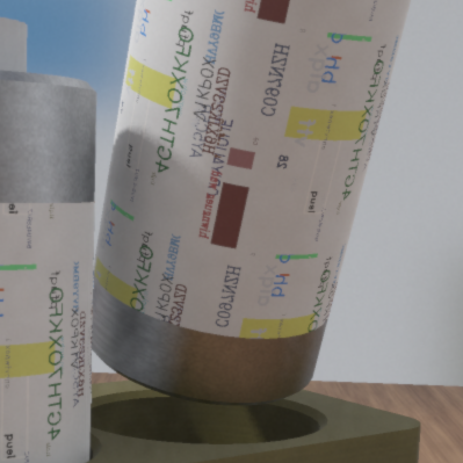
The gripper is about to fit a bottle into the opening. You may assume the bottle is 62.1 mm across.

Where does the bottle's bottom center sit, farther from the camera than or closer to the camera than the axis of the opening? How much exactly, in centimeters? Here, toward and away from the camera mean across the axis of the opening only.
farther, 0.2 cm

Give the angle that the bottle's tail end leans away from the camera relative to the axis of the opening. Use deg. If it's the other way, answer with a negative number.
-15.5

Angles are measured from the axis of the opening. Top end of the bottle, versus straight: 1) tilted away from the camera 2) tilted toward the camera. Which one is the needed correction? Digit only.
1

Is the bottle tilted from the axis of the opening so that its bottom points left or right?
left

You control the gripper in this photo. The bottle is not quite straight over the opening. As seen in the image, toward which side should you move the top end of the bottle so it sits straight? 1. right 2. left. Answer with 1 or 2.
2

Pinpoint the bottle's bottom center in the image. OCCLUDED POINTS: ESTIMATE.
(198, 352)

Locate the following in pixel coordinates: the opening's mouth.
(200, 413)

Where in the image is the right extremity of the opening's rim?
(319, 417)

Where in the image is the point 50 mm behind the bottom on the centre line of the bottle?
(235, 172)

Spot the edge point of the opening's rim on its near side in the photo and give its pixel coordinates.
(199, 441)

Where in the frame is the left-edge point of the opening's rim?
(80, 409)

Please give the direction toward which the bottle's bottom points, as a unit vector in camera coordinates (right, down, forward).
[-0.18, 0.89, 0.41]

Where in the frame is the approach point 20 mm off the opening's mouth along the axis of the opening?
(202, 339)

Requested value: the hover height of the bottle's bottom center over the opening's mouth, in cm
1.6 cm

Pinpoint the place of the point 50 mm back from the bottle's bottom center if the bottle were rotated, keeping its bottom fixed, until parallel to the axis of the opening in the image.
(204, 162)

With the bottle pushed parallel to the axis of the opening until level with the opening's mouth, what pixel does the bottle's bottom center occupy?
(196, 412)
